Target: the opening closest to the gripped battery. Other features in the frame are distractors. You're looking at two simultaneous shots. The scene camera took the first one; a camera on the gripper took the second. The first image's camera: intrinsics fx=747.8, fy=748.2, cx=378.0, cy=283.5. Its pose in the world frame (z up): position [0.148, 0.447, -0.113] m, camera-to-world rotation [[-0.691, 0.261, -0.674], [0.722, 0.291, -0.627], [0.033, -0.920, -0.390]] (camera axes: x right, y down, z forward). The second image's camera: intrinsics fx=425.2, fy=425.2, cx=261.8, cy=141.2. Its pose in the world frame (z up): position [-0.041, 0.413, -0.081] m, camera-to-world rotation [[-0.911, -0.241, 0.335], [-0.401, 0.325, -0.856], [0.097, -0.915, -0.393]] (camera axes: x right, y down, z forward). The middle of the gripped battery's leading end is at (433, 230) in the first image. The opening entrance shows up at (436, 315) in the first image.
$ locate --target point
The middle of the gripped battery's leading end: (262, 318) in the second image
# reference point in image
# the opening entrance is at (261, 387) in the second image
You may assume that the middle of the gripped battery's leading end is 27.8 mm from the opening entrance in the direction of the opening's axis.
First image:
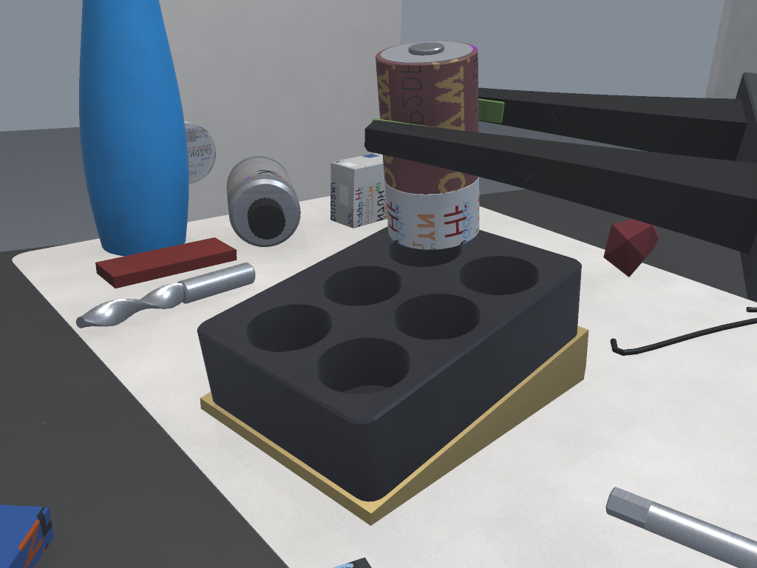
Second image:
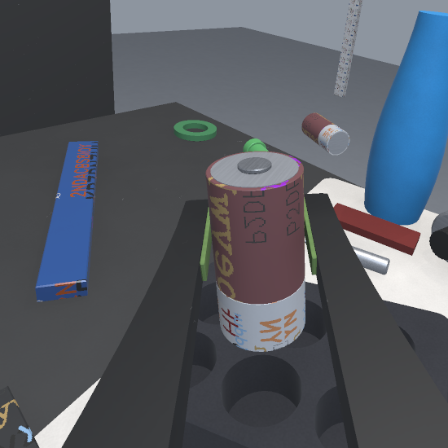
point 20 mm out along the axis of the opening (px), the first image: (434, 256)
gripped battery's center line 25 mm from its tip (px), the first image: (430, 146)
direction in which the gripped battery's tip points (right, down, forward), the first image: [0.07, 0.87, 0.49]
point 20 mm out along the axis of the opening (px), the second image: (258, 339)
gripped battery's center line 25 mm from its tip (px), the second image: (258, 248)
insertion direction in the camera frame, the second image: [0.04, 0.94, 0.34]
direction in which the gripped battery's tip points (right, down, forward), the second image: [0.04, 0.94, 0.34]
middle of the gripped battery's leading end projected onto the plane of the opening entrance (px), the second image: (266, 386)
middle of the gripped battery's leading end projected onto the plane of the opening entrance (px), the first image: (437, 312)

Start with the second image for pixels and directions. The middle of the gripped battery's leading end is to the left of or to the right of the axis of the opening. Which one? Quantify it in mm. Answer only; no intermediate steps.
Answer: 1.7 mm right

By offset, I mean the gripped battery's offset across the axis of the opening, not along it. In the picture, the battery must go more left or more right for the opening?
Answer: More left

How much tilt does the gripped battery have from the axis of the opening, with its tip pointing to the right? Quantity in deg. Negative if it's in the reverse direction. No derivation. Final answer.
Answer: 0
